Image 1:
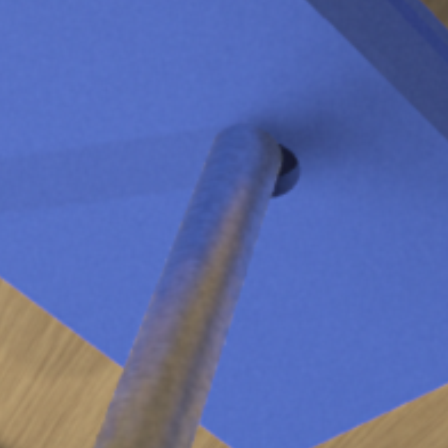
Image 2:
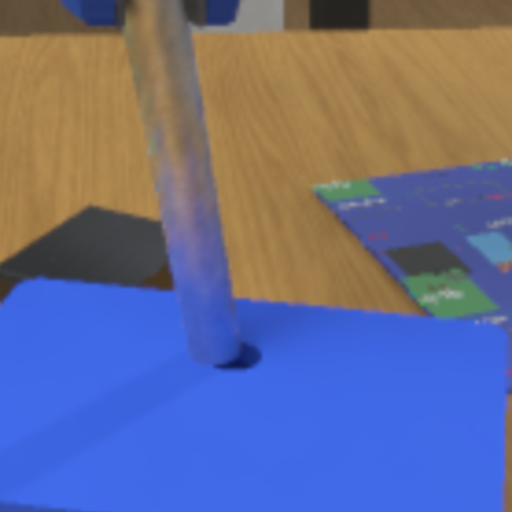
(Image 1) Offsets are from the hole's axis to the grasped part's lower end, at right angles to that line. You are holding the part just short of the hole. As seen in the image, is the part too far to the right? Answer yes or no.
No
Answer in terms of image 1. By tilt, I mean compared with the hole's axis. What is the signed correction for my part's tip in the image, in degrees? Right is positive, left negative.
-6°
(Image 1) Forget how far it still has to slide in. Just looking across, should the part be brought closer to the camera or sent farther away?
farther away
